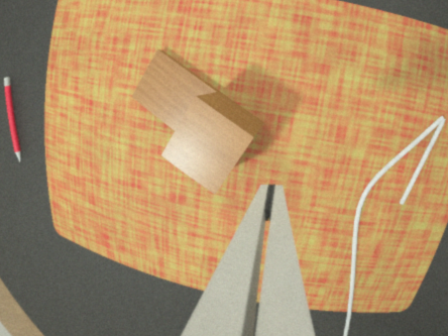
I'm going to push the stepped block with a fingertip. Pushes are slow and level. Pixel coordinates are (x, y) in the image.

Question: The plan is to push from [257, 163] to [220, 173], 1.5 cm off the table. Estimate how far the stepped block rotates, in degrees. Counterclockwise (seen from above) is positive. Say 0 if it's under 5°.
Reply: -15
